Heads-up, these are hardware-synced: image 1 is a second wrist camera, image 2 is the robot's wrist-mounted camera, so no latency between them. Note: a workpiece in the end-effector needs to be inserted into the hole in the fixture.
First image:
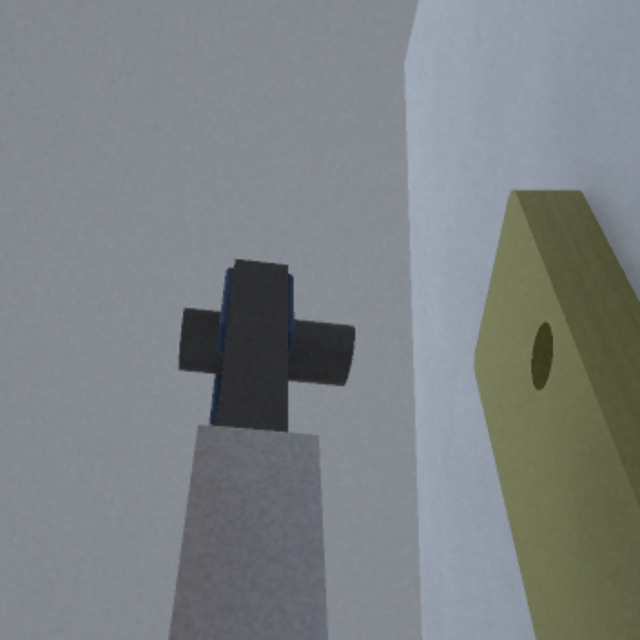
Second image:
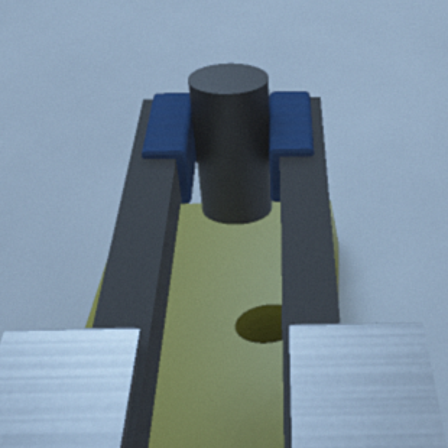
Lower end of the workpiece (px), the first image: [348, 356]
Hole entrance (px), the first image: [541, 356]
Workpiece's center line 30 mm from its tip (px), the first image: [201, 341]
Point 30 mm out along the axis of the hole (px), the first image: [395, 356]
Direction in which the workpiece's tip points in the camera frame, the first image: [0.99, 0.11, 0.11]
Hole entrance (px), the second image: [268, 323]
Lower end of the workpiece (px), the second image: [237, 208]
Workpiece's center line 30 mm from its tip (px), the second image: [229, 94]
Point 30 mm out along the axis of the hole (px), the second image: [243, 238]
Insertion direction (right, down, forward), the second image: [0.16, 0.80, 0.58]
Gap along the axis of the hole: 39.8 mm
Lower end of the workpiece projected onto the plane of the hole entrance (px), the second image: [270, 325]
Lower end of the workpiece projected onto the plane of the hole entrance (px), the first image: [543, 356]
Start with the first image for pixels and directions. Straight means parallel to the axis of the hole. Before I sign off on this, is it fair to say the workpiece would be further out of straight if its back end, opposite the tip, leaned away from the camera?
No
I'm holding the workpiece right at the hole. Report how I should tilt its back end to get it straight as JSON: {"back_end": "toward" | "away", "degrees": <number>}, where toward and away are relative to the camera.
{"back_end": "away", "degrees": 7}
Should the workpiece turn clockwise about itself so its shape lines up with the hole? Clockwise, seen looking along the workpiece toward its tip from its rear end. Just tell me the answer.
Yes
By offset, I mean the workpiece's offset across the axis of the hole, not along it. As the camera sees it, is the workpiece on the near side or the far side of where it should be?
the near side
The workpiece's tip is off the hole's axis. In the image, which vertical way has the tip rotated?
Down
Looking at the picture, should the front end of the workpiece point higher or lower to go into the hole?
higher
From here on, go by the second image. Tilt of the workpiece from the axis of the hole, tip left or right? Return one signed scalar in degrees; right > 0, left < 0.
-8
